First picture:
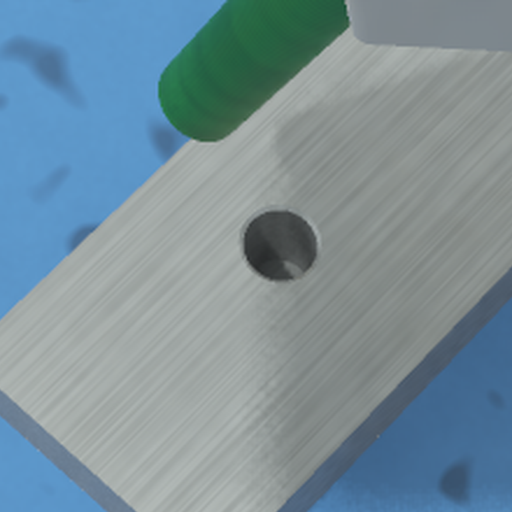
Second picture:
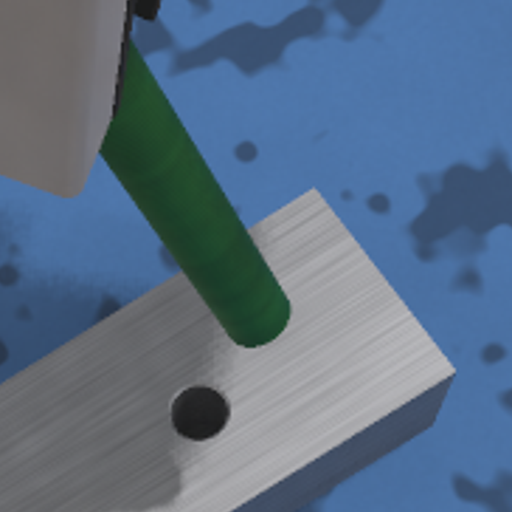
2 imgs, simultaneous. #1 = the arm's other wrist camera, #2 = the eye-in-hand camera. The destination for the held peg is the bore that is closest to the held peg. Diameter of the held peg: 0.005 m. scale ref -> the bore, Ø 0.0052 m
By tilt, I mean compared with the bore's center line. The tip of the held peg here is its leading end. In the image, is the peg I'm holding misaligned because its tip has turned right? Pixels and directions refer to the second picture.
Yes
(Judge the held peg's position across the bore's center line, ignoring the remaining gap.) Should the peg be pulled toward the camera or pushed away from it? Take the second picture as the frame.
pushed
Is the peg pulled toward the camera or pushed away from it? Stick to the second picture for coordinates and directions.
pulled
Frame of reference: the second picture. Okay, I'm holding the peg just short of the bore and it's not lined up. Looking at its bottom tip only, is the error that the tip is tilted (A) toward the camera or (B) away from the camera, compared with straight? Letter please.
A
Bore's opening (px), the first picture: (280, 243)
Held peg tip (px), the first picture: (200, 99)
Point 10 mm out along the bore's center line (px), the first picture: (284, 186)
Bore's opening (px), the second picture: (199, 411)
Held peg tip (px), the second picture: (258, 317)
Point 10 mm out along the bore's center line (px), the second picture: (196, 366)
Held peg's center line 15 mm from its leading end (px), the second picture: (178, 195)
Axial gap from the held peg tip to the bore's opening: 22 mm
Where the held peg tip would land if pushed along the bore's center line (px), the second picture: (252, 423)
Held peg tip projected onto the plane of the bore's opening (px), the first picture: (208, 240)
